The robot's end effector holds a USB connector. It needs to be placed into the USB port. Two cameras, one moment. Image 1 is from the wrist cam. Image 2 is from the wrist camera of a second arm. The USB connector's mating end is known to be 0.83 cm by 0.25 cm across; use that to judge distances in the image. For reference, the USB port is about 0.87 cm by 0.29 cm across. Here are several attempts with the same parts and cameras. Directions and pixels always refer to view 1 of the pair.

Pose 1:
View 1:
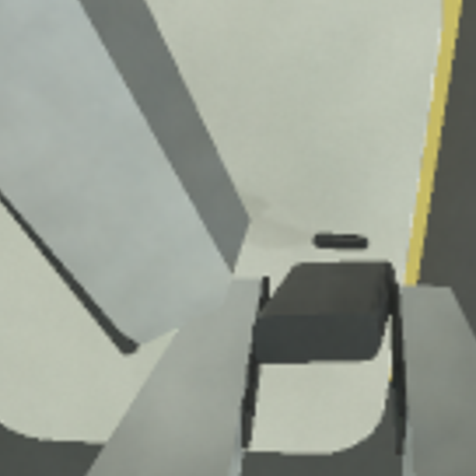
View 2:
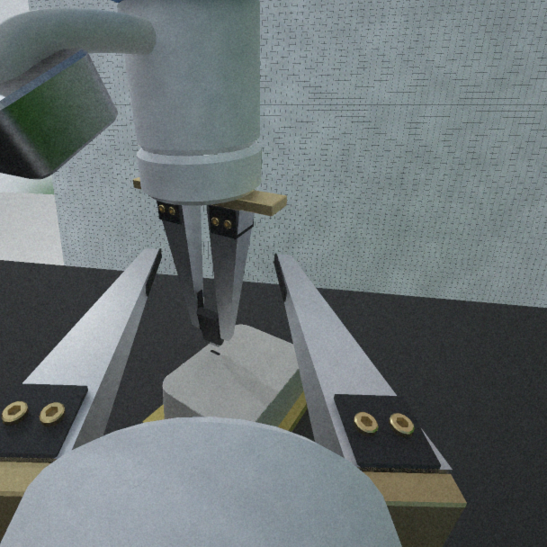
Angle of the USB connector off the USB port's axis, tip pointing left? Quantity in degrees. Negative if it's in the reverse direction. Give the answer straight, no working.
-6

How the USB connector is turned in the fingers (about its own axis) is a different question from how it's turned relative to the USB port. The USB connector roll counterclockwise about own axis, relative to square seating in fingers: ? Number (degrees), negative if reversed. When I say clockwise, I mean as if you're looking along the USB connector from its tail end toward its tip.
6

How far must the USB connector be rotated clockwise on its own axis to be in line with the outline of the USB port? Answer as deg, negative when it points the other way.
10

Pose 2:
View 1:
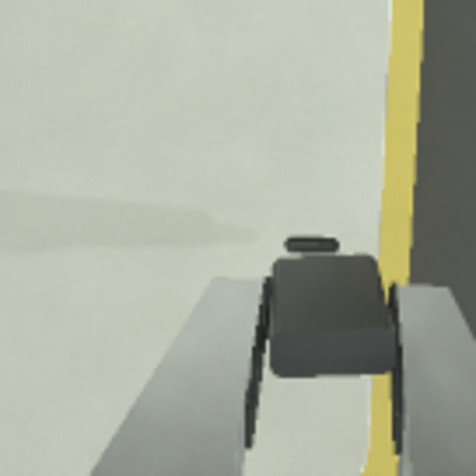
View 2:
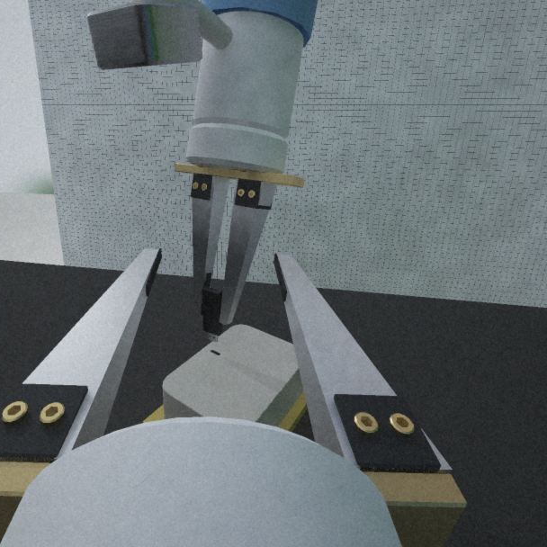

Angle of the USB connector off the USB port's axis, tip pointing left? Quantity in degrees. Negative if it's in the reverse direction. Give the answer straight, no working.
3

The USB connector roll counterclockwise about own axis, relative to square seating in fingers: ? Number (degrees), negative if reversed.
4

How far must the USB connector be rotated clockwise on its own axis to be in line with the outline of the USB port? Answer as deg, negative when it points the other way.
4

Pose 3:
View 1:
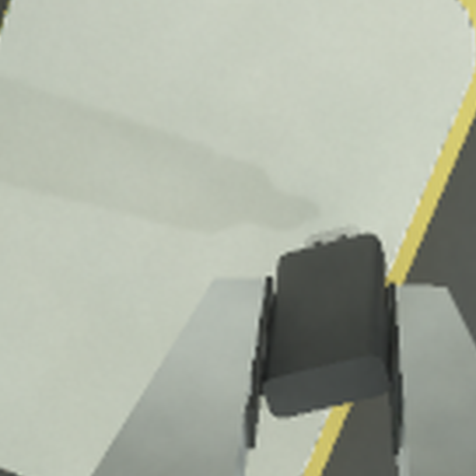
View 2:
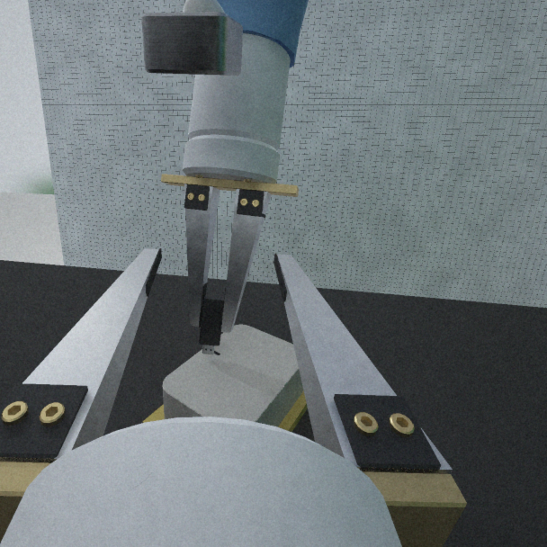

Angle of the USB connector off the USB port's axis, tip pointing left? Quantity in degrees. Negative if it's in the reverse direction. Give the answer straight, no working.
-2

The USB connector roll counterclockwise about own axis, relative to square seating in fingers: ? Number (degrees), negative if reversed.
18

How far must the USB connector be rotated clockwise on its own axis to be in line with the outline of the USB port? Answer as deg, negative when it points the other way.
39

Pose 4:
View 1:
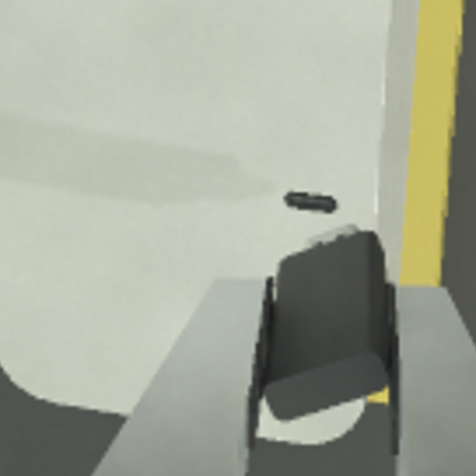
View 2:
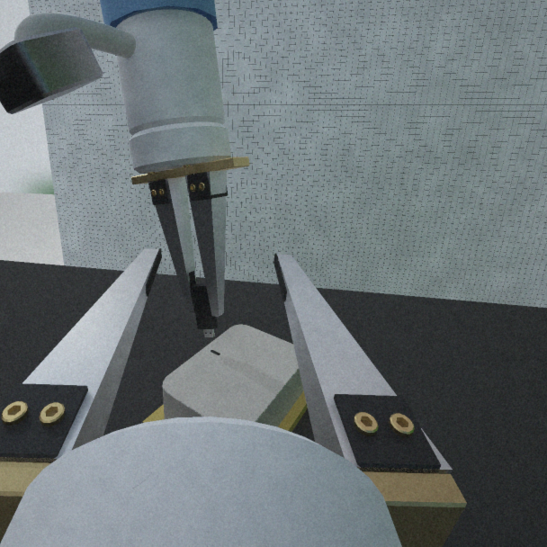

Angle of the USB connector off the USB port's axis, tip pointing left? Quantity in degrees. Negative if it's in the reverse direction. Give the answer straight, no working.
12

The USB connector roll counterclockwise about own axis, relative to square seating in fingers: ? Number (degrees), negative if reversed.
24

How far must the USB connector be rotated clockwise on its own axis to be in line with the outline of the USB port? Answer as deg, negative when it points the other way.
24

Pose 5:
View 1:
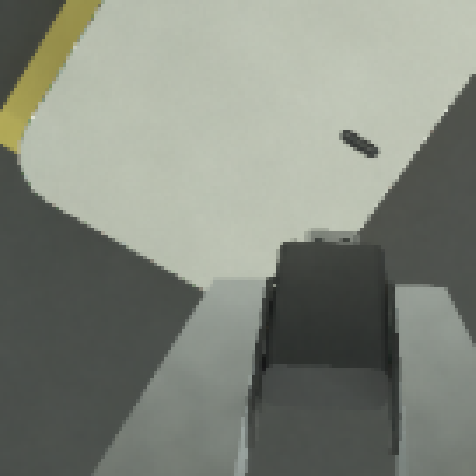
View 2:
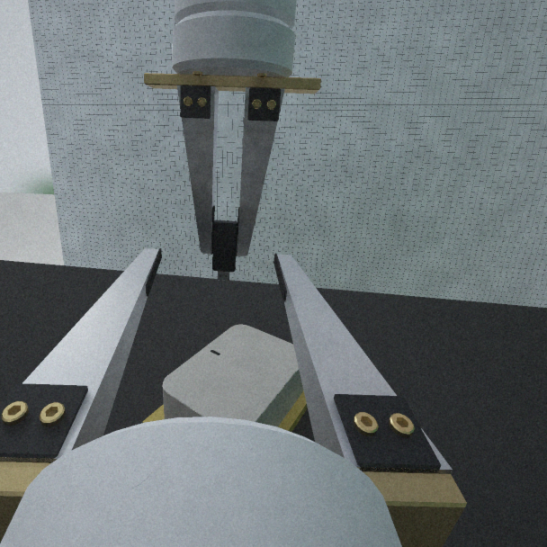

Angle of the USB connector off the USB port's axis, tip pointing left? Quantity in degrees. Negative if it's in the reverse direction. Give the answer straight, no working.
-2

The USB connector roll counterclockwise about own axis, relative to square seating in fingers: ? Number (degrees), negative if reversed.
0

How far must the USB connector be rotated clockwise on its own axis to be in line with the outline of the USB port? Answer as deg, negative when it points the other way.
31
